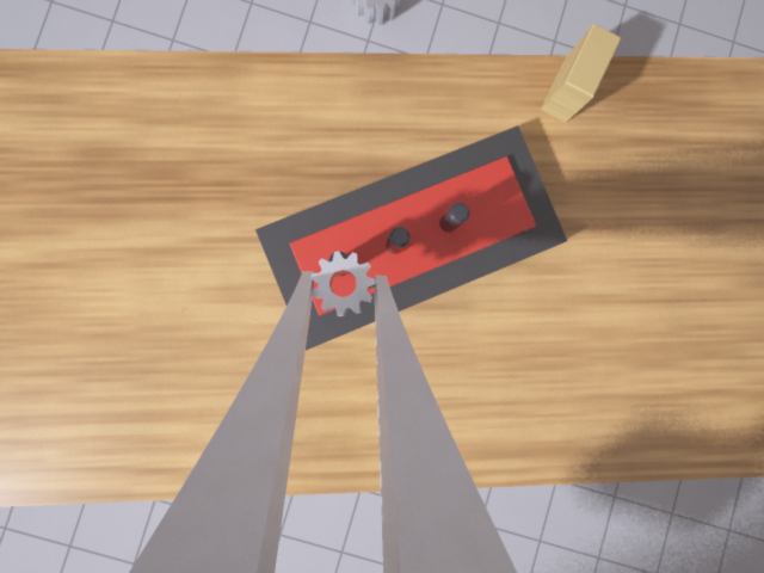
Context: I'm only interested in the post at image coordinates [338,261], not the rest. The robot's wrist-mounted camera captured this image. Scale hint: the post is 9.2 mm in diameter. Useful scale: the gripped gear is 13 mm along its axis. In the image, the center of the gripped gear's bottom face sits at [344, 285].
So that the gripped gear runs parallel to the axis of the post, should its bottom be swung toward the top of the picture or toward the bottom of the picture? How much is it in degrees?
1° up

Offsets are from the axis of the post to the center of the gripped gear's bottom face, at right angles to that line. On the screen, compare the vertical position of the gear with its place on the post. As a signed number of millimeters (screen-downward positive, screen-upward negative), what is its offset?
+11 mm

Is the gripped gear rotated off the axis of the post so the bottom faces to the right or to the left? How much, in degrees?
2° right

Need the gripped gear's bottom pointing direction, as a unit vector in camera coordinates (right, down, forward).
[-0.02, 0.07, 1.00]

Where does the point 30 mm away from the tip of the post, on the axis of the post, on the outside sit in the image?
[336, 252]

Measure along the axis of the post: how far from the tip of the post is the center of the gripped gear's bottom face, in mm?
Can't tell exactly from nearly end-on: probably 4 to 25 mm. A side view would help.

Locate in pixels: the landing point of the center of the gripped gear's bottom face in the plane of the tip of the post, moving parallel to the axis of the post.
[345, 286]

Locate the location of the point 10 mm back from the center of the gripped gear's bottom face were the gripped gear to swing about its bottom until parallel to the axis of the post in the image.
[344, 284]
